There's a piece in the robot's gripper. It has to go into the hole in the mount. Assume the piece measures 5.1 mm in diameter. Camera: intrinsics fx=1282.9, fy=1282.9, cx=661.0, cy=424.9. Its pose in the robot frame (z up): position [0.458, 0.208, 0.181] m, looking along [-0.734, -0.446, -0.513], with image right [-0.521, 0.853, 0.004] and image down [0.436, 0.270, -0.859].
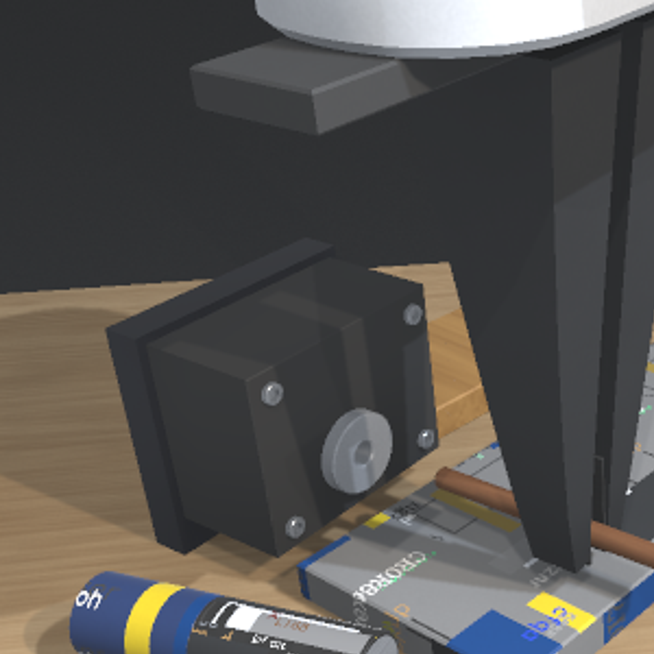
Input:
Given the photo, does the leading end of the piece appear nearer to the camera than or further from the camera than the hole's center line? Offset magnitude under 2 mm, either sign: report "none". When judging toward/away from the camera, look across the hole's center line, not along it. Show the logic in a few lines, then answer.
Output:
Tip at [439, 476], hole at [364, 453]
Gap along the axis ≈ 18.5 mm
Pushed straight in, it lands at [378, 453]
Its miss has a component of 12.6 px further from the camera
Scale that way ≈ 2.73 px/mm
Offset = 12.6 / 2.73 = 4.6 mm
Final answer: further
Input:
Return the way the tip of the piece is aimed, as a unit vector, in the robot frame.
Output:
[0.00, -1.00, 0.00]
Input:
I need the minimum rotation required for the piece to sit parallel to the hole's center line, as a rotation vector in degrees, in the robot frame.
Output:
[0, 0, 0]
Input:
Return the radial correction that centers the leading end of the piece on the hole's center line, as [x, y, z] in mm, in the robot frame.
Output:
[4.2, 0.0, 2.2]
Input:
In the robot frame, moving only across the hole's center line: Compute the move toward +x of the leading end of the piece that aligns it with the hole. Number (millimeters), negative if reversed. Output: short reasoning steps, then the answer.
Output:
Move toward the bottom of the picture ≈ 1.1 mm, along [0.66, 0.00, -0.75]
Move further from the camera ≈ -4.6 mm, along [-0.75, 0.00, -0.66]
x: 1.1 × 0.66 + -4.6 × -0.75 = 4.2 mm
Final answer: 4.2
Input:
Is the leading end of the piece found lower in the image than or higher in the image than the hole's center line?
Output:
higher
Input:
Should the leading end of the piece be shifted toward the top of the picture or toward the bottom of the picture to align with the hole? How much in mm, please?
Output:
down, 1.1 mm
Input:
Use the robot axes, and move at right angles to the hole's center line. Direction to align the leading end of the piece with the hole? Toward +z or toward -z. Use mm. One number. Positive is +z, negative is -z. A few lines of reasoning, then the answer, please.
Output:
Move toward the bottom of the picture ≈ 1.1 mm, along [0.66, 0.00, -0.75]
Move further from the camera ≈ -4.6 mm, along [-0.75, 0.00, -0.66]
z: 1.1 × -0.75 + -4.6 × -0.66 = 2.2 mm
Final answer: 2.2
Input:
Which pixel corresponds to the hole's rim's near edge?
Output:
[356, 451]
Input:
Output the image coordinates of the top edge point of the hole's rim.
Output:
[369, 442]
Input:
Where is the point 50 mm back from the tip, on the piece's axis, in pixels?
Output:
[625, 545]
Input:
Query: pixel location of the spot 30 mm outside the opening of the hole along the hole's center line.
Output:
[467, 492]
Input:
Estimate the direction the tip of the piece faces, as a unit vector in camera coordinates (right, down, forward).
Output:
[-0.85, -0.27, 0.45]
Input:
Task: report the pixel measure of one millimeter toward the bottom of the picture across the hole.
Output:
4.4
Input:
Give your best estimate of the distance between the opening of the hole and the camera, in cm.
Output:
30.2 cm
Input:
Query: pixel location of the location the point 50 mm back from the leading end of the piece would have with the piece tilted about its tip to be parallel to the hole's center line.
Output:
[625, 545]
